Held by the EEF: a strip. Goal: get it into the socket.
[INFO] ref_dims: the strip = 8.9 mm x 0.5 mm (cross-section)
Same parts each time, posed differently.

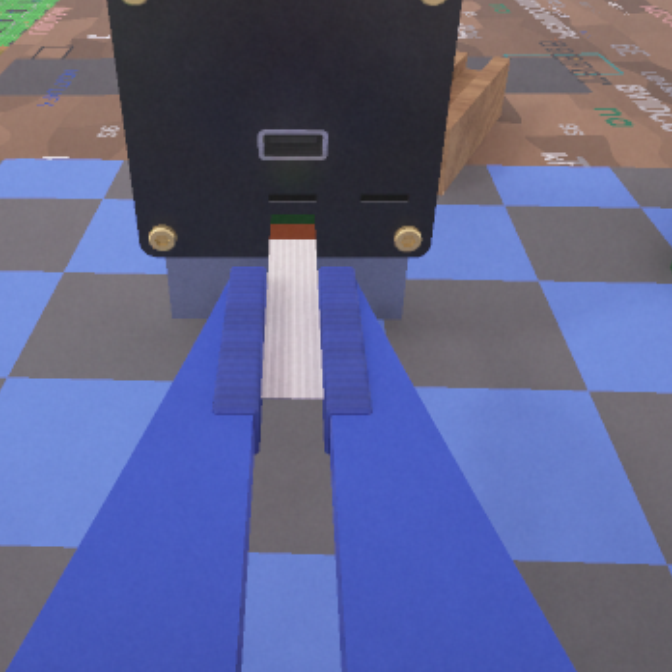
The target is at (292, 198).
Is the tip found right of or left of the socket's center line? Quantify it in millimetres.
0 mm
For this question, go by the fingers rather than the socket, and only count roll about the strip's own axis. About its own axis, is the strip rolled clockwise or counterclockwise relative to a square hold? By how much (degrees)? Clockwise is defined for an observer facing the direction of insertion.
0°
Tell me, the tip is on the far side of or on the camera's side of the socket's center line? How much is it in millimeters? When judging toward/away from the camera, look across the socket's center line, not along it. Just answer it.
0 mm
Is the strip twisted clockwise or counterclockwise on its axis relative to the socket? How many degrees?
0°
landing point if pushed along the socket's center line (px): (292, 198)
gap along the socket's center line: 7 mm

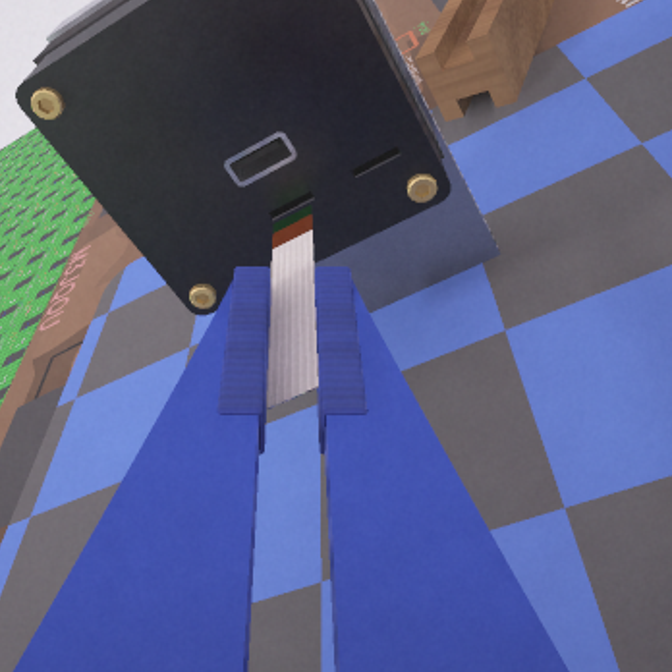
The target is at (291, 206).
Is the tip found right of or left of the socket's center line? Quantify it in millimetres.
0 mm
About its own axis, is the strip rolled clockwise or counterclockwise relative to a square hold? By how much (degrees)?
counterclockwise, 30°
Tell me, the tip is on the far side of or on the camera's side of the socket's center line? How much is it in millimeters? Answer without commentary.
0 mm
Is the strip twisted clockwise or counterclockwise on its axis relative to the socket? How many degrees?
0°
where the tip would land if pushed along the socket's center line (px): (292, 207)
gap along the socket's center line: 3 mm

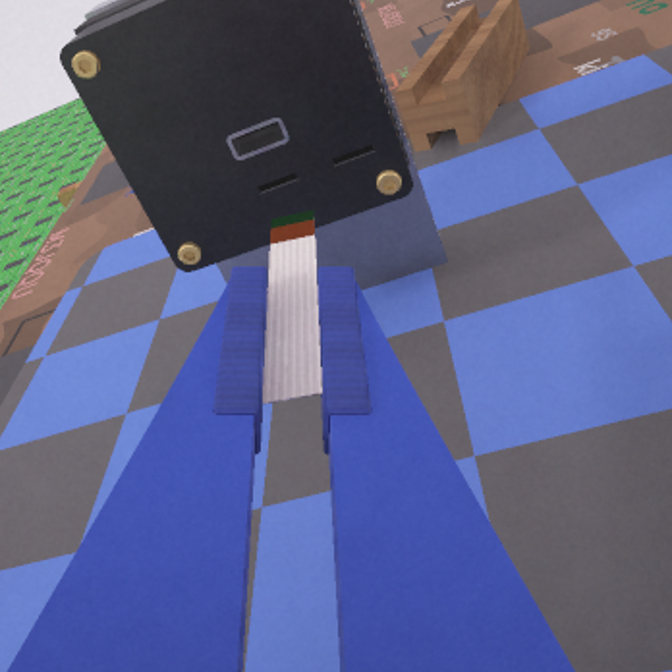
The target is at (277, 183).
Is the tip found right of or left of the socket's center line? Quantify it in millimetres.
right, 4 mm
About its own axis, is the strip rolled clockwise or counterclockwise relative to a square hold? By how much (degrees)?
counterclockwise, 14°
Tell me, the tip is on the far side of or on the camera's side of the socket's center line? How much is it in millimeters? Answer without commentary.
camera's side, 6 mm
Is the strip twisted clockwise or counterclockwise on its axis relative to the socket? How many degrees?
clockwise, 8°
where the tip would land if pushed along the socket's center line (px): (295, 160)
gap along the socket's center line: 30 mm
